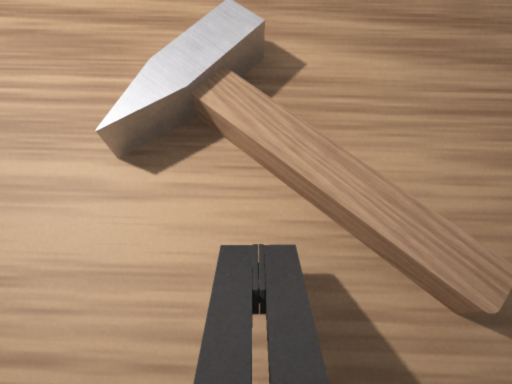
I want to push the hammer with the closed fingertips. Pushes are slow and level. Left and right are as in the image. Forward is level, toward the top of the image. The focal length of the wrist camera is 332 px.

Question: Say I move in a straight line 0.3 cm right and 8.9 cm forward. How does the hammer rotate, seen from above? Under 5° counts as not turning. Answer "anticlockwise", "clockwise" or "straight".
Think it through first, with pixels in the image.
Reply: The push goes from (258, 254) to (262, 91).
In the image, it goes mostly up.
The center of mass is at (207, 80).
The push's line passes right of the center of mass.
Pushing up, right of the center of mass, turns it counterclockwise.
Answer: anticlockwise

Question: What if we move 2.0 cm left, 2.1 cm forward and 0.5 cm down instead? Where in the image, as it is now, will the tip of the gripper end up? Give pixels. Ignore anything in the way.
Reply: (216, 213)

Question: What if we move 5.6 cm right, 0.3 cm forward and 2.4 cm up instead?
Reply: (407, 232)

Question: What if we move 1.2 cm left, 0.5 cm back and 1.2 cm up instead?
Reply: (227, 261)

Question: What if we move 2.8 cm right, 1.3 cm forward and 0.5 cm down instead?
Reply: (319, 229)

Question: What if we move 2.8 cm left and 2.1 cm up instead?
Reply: (184, 243)
